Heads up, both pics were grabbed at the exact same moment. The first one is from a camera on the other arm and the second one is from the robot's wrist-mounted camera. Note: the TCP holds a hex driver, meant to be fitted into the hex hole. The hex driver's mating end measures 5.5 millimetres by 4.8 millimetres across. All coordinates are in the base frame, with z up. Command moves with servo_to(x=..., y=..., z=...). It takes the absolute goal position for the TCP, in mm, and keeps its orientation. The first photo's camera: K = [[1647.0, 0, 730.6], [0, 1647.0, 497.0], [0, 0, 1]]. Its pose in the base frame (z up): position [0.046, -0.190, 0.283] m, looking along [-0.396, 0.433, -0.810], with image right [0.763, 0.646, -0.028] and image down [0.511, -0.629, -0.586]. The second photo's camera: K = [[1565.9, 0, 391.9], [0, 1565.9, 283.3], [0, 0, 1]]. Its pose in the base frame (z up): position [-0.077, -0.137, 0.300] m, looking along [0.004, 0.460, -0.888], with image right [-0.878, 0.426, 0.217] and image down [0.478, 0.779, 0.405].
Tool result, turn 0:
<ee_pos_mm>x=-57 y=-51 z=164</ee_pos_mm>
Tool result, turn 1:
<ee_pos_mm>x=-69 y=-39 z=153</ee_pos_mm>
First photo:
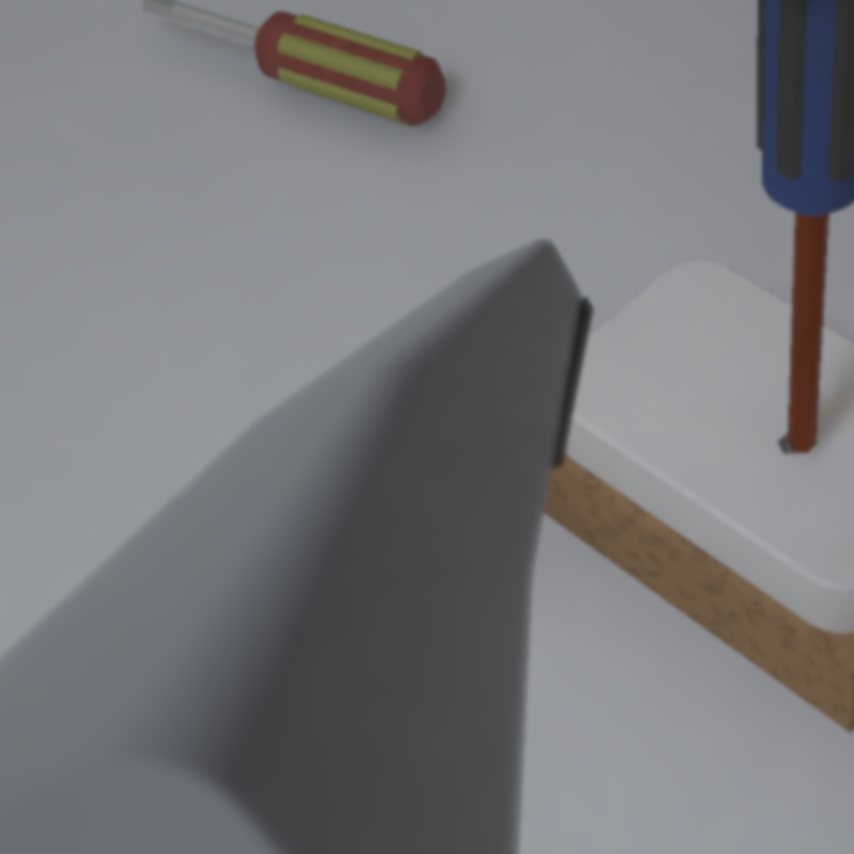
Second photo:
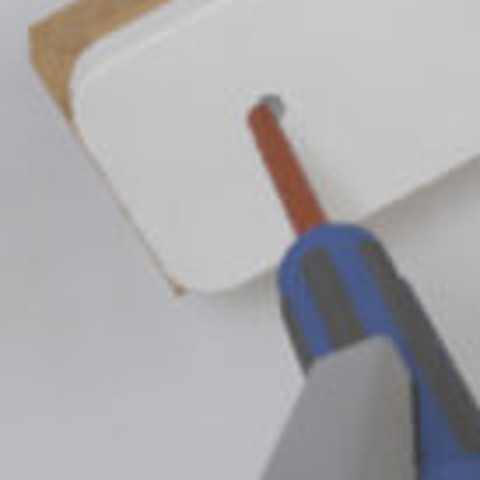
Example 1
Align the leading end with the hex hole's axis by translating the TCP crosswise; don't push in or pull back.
servo_to(x=-71, y=-39, z=153)
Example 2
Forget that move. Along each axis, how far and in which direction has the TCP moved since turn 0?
x=-12 y=12 z=-11
